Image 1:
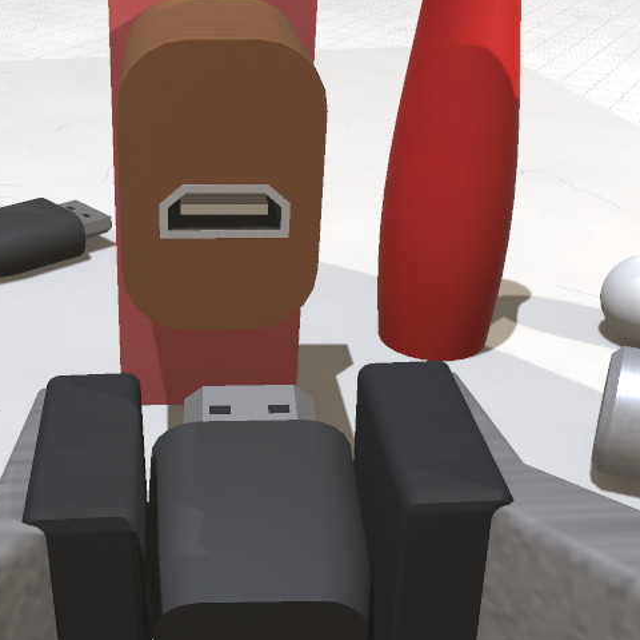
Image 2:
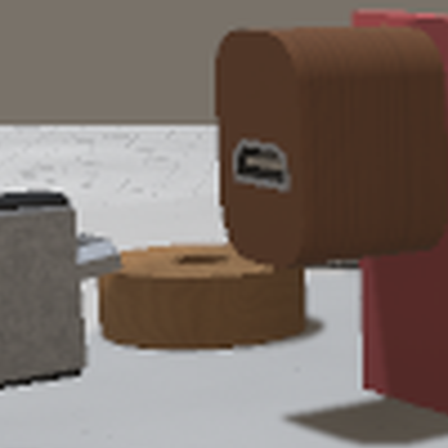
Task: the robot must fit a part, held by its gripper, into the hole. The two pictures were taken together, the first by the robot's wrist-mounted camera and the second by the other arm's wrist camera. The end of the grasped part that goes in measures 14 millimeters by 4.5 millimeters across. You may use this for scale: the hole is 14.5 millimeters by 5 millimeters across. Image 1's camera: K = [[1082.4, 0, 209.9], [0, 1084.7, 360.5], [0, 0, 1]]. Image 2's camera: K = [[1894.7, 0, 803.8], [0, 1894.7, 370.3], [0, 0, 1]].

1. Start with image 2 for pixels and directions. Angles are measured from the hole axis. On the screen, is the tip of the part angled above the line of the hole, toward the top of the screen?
Yes

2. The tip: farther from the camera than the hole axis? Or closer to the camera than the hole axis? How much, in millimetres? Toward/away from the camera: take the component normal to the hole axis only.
farther, 1 mm

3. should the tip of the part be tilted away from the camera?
yes

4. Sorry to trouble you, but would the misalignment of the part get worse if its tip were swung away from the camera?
No
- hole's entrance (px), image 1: (224, 211)
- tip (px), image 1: (248, 400)
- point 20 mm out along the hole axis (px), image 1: (234, 274)
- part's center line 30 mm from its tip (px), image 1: (259, 619)
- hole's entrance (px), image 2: (260, 164)
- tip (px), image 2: (100, 250)
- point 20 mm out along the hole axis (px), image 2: (145, 173)
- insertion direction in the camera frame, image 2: [0.69, -0.15, 0.71]
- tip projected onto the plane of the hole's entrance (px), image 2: (267, 231)
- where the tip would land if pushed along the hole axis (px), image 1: (232, 290)

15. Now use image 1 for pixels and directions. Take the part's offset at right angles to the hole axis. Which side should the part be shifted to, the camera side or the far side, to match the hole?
The camera side, 11 mm.

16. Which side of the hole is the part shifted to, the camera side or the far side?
The far side, 11 mm.
